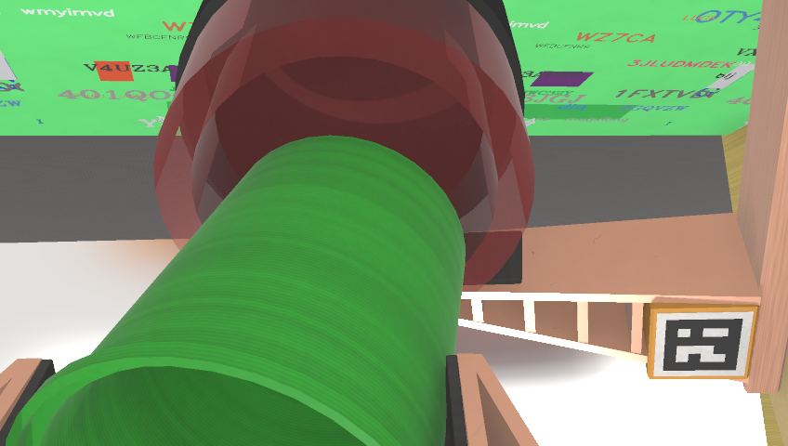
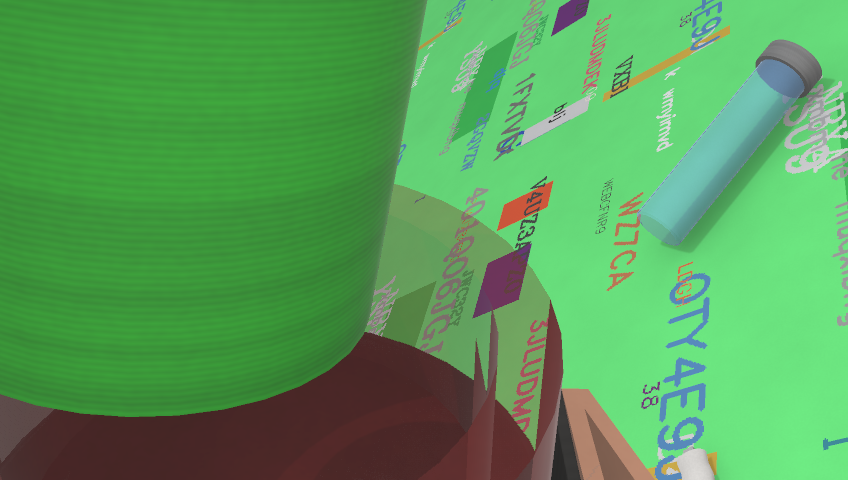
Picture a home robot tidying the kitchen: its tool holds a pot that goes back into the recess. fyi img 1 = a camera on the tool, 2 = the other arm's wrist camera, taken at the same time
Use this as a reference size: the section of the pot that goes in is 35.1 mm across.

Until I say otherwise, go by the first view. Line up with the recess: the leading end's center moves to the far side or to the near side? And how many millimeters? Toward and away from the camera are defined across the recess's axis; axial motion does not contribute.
near side, 6 mm
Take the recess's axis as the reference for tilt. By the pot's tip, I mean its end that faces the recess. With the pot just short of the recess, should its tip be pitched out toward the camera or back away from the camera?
Out toward the camera
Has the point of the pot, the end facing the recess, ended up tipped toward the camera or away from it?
Away from it
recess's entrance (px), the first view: x=345, y=195
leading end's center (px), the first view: x=345, y=245
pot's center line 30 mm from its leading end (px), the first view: x=285, y=381
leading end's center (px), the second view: x=158, y=289
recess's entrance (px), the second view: x=235, y=332
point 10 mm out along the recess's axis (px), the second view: x=221, y=234
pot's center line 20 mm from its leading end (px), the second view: x=161, y=50
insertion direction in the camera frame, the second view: [0.00, 0.82, 0.57]
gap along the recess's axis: 4 mm
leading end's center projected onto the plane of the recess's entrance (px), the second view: x=165, y=325
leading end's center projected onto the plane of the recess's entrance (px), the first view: x=346, y=229
